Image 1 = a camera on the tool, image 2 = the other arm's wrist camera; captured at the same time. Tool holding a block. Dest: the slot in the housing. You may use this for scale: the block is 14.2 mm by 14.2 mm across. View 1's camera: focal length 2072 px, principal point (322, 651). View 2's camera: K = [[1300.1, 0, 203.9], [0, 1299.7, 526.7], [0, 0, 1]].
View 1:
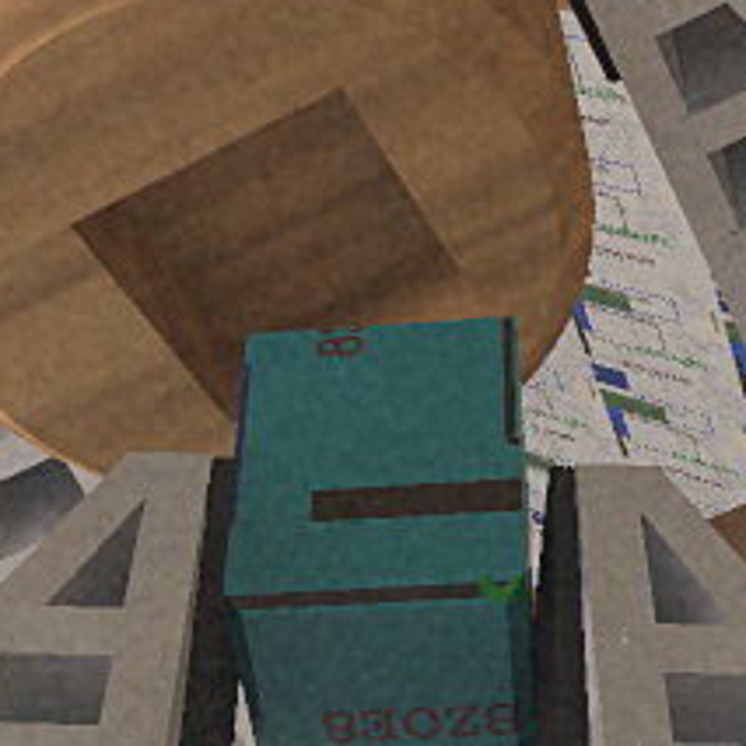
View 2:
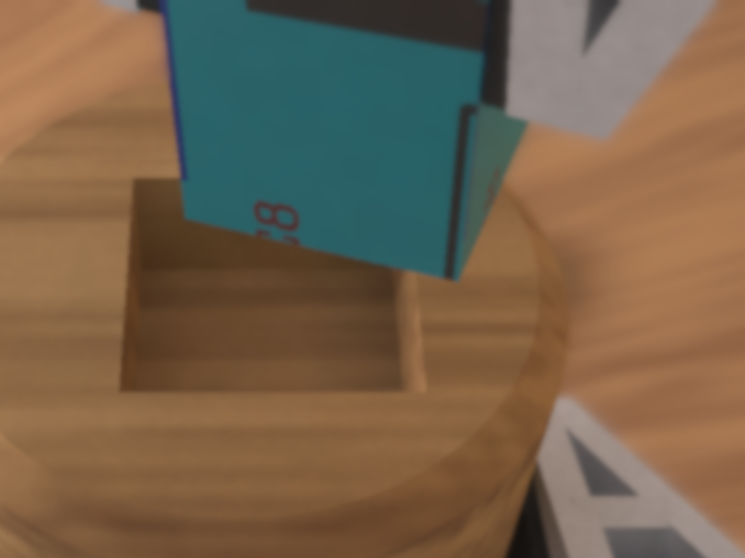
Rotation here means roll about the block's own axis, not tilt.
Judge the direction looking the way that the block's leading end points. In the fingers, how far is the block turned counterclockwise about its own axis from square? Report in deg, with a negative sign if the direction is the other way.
6.8

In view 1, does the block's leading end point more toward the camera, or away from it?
away
